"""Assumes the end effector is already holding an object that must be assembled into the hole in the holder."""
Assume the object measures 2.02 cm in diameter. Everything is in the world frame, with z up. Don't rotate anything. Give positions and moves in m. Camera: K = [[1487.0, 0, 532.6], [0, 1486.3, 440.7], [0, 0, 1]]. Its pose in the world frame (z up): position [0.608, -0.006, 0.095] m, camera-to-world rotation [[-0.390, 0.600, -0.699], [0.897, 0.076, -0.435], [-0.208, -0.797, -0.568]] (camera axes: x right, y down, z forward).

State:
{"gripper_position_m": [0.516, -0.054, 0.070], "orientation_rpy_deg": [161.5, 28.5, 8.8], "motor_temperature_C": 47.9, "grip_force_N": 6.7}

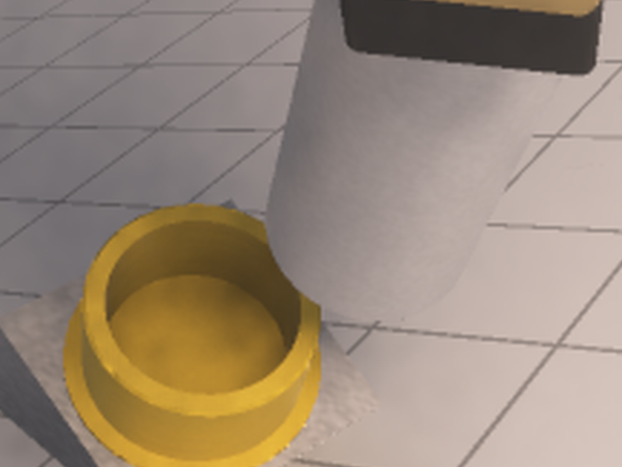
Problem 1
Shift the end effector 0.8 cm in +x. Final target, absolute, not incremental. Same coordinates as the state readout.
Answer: [0.524, -0.054, 0.070]
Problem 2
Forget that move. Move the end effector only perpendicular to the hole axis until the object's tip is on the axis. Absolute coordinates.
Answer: [0.524, -0.065, 0.075]
